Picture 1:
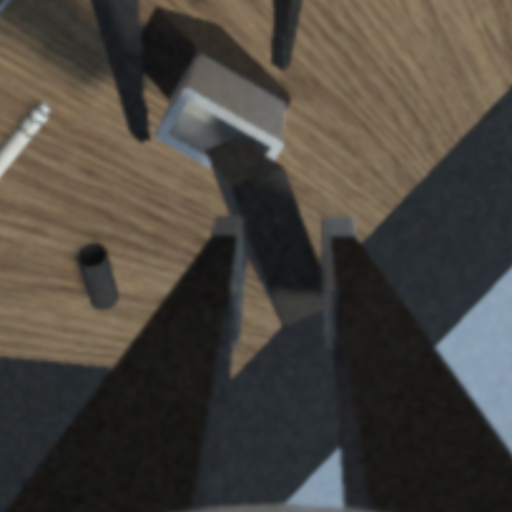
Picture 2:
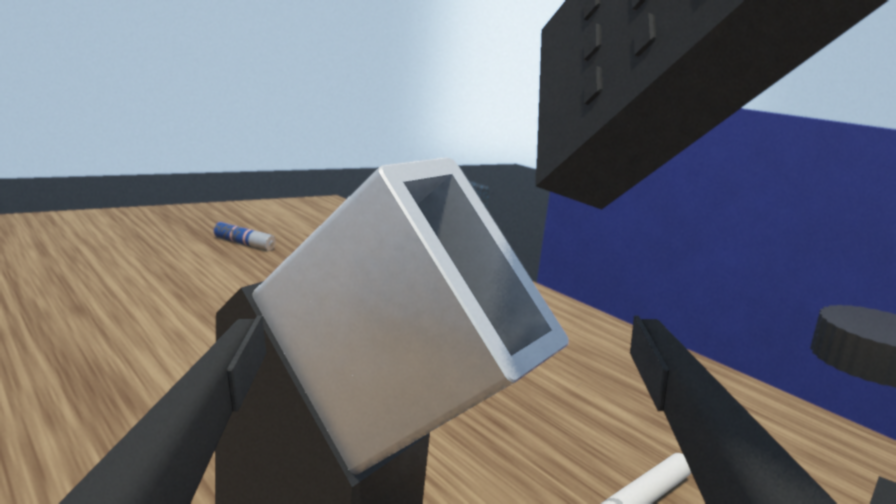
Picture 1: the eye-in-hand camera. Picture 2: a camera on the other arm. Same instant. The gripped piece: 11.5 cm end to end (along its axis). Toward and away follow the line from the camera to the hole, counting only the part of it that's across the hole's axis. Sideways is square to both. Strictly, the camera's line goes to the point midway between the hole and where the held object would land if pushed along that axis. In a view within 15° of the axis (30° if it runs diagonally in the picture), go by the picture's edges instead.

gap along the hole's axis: 32.9 mm
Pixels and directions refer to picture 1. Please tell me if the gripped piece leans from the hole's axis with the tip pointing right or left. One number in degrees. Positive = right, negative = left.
-6
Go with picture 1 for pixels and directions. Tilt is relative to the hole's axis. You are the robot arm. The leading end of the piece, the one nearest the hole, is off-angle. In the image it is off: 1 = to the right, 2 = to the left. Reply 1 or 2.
2
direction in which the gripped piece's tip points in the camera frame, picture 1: [-0.17, 0.00, 0.99]
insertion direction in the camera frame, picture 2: [-0.65, 0.52, 0.56]
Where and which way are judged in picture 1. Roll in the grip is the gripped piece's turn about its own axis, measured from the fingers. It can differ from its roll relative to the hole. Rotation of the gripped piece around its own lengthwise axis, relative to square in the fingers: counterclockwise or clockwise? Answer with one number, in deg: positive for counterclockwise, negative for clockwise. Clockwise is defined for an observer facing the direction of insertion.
+21
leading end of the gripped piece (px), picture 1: (236, 186)
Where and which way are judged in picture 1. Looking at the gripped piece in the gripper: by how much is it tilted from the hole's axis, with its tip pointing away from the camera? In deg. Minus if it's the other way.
+20
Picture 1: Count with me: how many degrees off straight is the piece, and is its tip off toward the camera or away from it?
20 degrees, away from the camera.
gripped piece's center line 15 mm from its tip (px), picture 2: (620, 66)
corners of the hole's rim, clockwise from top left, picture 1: (188, 100), (271, 147), (249, 180), (167, 134)
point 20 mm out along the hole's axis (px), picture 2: (550, 204)
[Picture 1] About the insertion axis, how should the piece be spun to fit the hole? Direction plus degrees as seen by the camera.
CCW 39°
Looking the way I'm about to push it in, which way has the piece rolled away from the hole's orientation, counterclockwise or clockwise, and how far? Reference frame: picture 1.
Clockwise, 39°.
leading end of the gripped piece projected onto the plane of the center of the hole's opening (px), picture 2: (451, 214)
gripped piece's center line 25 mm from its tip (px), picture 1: (243, 195)
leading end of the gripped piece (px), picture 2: (568, 116)
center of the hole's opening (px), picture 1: (219, 140)
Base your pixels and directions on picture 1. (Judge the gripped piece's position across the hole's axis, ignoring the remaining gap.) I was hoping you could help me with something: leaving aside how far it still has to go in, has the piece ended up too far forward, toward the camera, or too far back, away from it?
back
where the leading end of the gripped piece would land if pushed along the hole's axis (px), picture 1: (241, 152)
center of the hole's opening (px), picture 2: (479, 258)
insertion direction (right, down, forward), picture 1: [0.00, -0.32, 0.95]
